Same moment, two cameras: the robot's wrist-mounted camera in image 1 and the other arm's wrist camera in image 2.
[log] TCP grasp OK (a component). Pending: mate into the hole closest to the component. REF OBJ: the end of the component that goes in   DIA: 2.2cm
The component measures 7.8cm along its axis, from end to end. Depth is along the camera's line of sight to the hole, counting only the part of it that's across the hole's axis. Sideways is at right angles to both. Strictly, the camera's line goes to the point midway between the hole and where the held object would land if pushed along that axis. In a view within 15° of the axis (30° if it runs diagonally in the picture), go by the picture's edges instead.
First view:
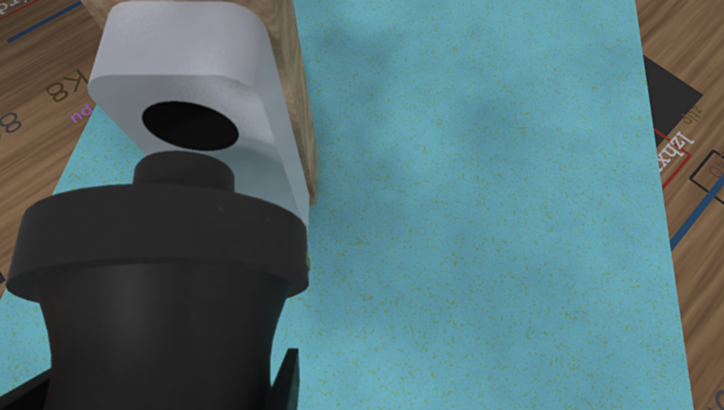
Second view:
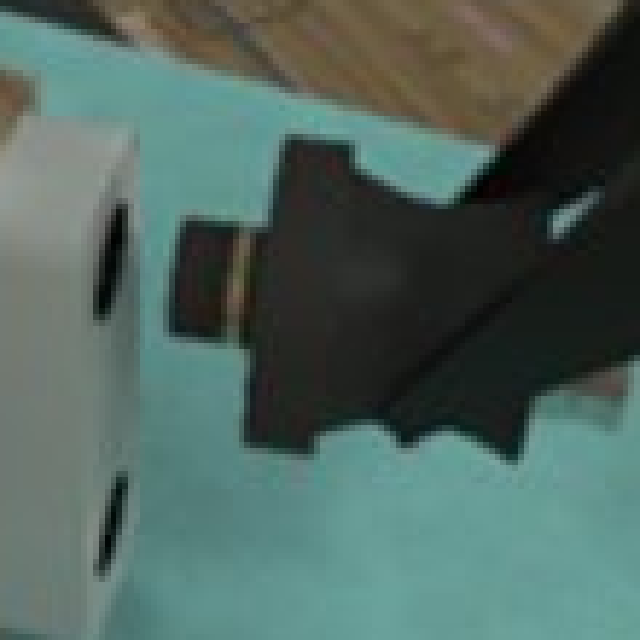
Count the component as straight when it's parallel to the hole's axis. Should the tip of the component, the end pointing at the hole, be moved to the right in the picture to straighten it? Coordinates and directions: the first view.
Yes
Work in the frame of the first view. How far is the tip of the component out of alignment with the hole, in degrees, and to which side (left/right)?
3.8 degrees, left
